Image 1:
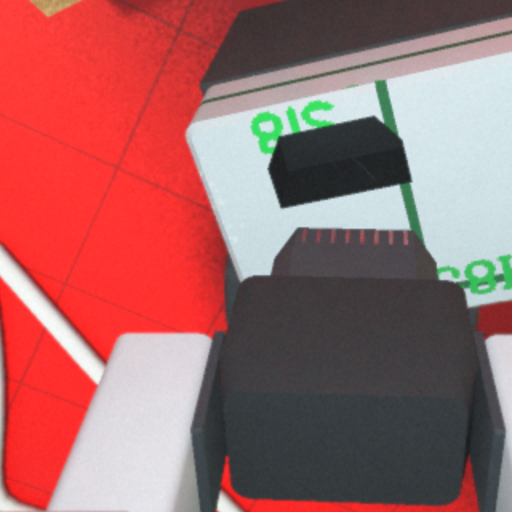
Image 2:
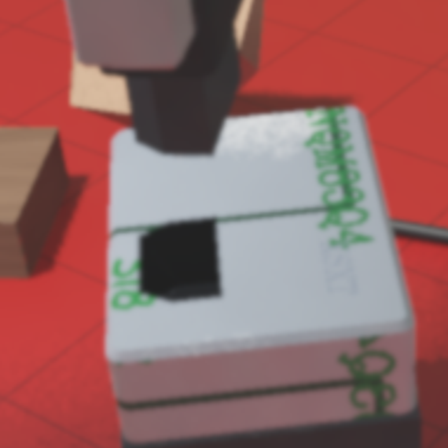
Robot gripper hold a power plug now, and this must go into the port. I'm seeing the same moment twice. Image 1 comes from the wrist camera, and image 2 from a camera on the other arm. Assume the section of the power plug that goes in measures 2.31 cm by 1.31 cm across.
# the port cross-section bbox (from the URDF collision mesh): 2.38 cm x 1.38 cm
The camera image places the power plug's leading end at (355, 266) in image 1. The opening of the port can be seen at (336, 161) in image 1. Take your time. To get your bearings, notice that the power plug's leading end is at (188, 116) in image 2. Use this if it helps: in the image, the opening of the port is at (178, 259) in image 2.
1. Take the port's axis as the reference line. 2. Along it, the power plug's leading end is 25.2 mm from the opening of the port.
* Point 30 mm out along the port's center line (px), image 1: (328, 262)
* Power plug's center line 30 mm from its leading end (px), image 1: (346, 428)
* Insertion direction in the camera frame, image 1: [0.02, -0.44, 0.90]
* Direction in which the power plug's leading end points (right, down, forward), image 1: [0.04, -0.44, 0.90]
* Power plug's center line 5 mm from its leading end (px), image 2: (183, 88)
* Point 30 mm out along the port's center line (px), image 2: (154, 100)
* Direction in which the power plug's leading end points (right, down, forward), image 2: [0.07, 0.73, 0.68]
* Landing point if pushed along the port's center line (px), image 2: (206, 248)
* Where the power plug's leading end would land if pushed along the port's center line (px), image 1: (356, 182)
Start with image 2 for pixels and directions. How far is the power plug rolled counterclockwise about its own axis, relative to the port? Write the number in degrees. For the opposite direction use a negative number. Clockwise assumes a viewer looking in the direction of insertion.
-14
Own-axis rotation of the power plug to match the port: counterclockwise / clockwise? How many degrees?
Counterclockwise, 14°
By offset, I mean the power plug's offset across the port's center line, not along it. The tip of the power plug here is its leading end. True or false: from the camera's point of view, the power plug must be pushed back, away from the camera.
False
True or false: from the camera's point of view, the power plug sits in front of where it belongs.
False
